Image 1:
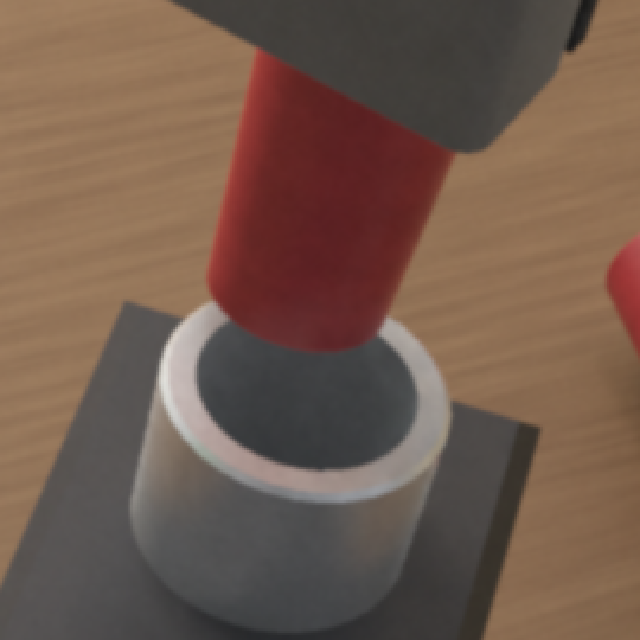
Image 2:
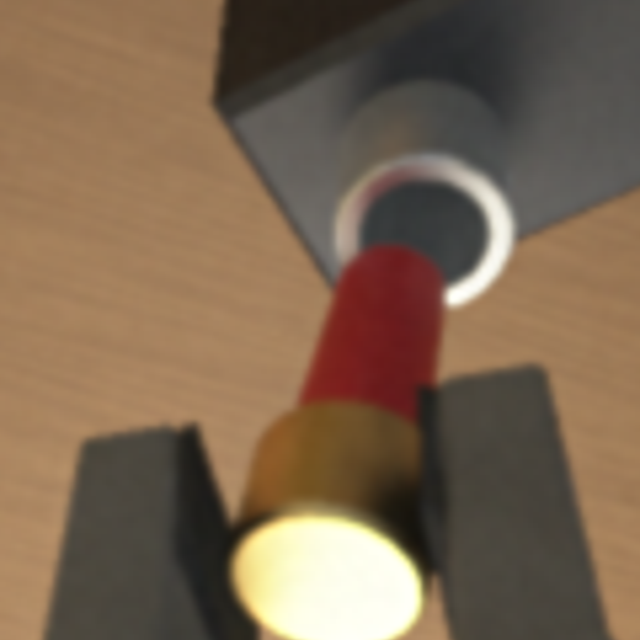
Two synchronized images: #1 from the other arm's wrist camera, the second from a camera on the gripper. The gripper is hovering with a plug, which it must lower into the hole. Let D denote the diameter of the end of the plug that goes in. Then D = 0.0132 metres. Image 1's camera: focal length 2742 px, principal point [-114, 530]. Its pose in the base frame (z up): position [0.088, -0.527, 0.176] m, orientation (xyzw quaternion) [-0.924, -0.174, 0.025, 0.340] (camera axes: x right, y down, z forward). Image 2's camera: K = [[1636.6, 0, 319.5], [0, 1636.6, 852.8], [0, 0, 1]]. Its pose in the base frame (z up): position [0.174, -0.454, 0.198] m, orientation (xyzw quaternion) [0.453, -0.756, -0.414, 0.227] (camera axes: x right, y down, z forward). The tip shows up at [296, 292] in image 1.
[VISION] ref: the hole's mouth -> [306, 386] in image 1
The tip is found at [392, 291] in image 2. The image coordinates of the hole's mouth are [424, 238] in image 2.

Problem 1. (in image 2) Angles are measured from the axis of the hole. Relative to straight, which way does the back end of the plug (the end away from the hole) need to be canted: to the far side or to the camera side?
Camera side
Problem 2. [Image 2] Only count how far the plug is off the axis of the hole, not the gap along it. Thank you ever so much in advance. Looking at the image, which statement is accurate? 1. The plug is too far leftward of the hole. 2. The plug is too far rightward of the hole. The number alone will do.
1
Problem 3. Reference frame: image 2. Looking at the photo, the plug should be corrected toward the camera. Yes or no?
Yes
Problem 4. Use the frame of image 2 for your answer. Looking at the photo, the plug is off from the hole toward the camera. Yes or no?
No
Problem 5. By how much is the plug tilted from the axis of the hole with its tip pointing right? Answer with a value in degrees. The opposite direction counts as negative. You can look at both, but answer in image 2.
8
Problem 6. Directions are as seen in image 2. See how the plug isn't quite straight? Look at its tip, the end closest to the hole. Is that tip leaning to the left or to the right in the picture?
Right
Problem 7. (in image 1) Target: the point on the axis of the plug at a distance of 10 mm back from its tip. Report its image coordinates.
[339, 158]
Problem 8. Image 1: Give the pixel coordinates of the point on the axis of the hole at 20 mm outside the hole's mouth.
[376, 138]
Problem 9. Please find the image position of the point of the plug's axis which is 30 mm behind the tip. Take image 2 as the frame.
[342, 510]
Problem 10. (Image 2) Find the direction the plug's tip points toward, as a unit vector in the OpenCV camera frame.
[0.17, -0.84, 0.51]
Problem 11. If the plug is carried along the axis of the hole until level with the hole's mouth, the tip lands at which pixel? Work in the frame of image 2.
[392, 275]
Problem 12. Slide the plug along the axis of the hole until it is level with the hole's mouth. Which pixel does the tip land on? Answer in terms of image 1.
[288, 322]
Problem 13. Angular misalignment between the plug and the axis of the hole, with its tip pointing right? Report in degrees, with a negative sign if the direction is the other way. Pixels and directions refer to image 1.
-2
